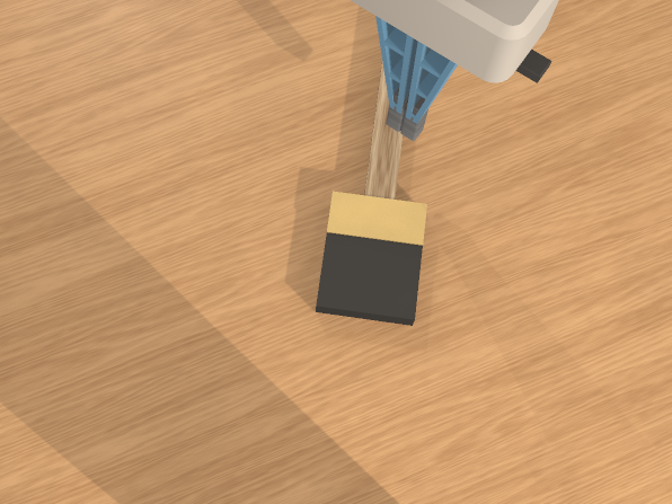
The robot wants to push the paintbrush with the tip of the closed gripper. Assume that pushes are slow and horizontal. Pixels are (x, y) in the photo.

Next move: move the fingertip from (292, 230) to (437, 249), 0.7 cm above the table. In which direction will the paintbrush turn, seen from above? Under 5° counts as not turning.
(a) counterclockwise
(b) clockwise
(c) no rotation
a
